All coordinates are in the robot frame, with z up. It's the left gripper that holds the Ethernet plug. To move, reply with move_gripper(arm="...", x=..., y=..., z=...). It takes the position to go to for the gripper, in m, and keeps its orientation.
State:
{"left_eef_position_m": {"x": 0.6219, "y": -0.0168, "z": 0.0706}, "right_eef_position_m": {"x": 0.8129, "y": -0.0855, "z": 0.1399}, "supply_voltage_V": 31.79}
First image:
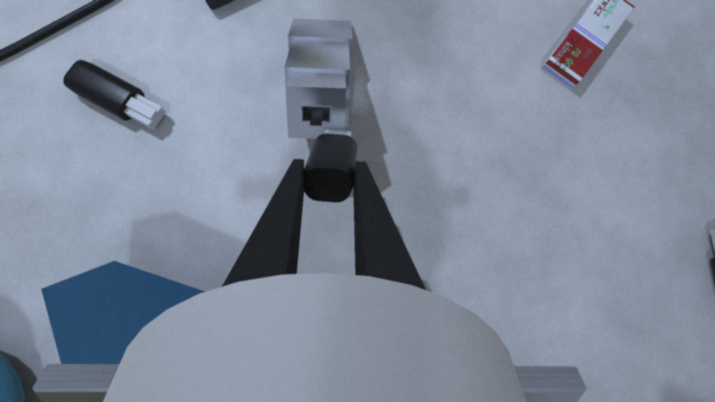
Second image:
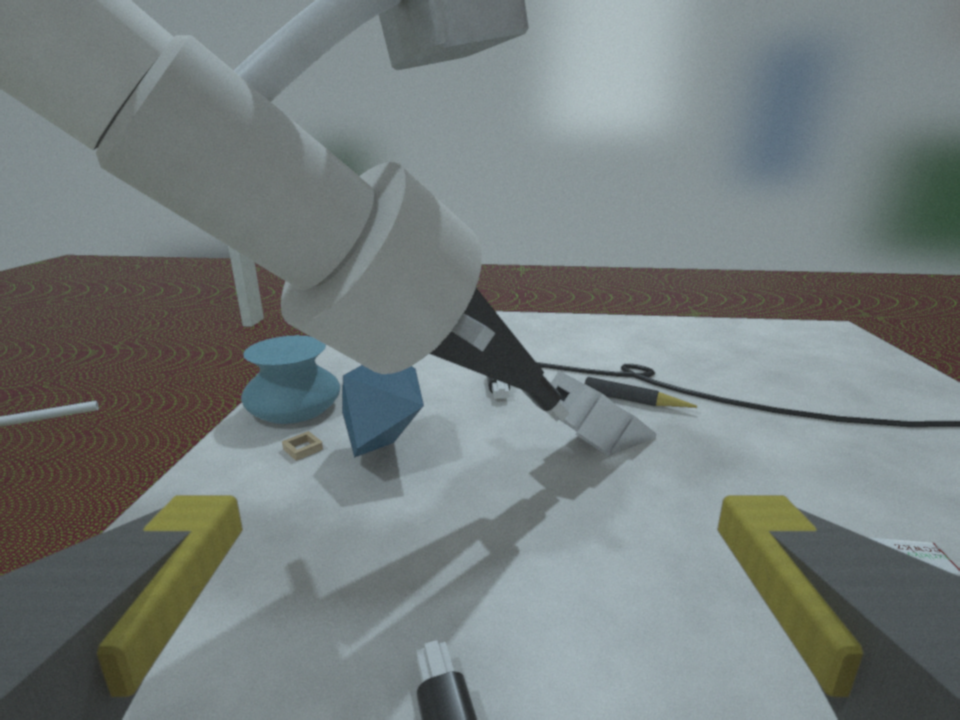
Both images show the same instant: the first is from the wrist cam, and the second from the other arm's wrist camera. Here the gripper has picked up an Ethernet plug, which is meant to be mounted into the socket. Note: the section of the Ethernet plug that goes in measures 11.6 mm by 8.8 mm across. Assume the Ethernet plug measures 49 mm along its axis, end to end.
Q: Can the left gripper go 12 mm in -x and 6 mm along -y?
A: move_gripper(arm="left", x=0.6099, y=-0.0228, z=0.0706)
